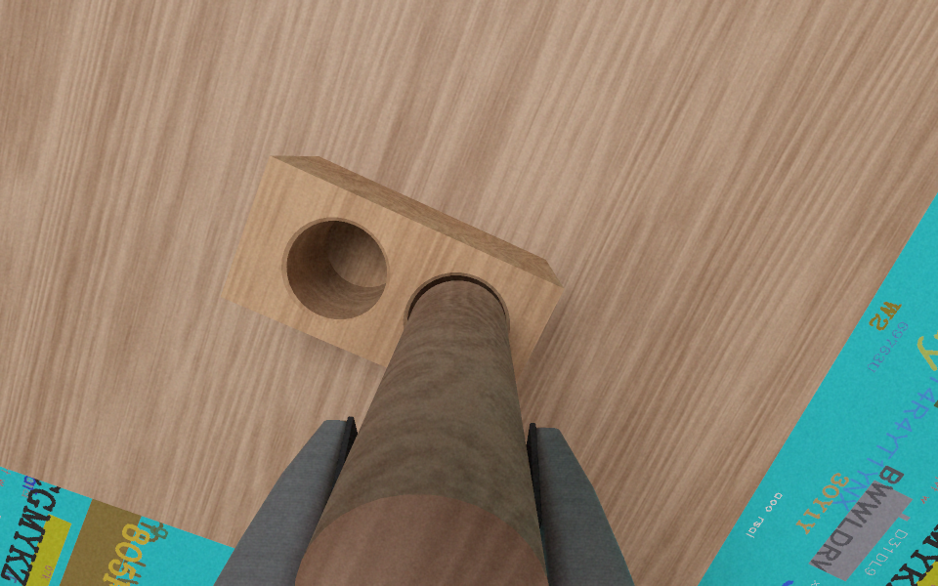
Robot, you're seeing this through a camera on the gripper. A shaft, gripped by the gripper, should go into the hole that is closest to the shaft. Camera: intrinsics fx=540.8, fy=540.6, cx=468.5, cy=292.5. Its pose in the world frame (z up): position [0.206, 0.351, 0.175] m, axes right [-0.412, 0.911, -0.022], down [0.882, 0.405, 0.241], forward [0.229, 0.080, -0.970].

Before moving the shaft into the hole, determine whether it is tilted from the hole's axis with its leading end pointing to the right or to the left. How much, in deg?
0 degrees
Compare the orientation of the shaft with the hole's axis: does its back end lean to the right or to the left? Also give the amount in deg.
0 degrees
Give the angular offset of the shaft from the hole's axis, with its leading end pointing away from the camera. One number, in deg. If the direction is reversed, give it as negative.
0
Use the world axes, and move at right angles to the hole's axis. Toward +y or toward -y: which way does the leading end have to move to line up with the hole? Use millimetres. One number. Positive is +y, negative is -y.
-1
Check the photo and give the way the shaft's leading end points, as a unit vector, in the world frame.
[0.00, 0.00, -1.00]
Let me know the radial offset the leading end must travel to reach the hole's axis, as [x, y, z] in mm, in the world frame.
[0.1, -0.5, 0.0]
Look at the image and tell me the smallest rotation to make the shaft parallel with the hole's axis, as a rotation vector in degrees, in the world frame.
[0, 0, 0]
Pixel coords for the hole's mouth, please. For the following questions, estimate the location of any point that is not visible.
[456, 324]
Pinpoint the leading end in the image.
[457, 327]
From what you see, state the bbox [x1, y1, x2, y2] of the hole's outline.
[406, 276, 506, 371]
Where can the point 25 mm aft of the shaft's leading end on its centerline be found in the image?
[454, 357]
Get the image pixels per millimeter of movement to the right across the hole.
3.3
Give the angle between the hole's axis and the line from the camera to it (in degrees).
18
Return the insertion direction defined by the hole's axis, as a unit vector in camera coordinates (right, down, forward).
[0.02, -0.24, 0.97]
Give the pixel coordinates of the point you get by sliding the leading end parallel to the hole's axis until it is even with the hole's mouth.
[458, 325]
